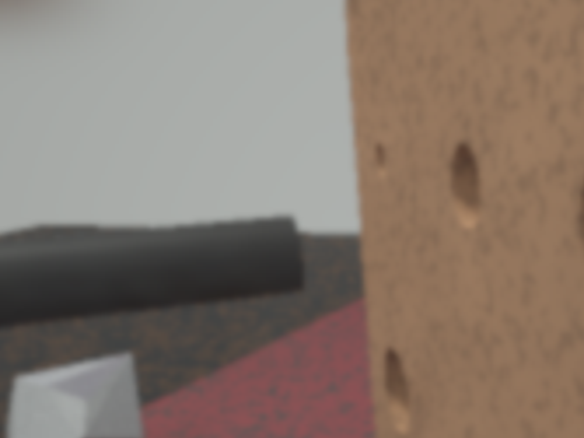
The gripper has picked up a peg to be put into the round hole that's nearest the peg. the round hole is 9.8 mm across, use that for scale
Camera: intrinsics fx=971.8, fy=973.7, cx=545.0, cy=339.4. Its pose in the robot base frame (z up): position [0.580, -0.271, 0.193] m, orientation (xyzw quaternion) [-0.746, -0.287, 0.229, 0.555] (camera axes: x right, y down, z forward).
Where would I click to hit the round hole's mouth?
(465, 185)
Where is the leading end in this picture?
(296, 253)
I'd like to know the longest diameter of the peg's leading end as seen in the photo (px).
78
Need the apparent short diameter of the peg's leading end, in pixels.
12
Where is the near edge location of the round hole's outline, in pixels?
(480, 183)
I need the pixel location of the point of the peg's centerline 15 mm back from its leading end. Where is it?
(143, 269)
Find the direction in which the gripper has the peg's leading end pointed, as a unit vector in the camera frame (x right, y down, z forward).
[0.92, -0.14, 0.38]
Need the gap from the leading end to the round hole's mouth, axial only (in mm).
20.2
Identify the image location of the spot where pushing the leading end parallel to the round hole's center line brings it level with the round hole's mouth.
(476, 235)
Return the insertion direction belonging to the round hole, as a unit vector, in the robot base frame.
[0.37, 0.93, 0.00]
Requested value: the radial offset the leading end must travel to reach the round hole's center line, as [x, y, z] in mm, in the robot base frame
[-2.5, 1.0, 5.4]
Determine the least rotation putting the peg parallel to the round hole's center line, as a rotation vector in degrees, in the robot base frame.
[0, 0, 1]
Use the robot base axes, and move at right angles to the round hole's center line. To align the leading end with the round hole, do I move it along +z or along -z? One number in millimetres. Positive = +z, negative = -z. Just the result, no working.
5.4
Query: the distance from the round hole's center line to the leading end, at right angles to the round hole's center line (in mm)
6.0
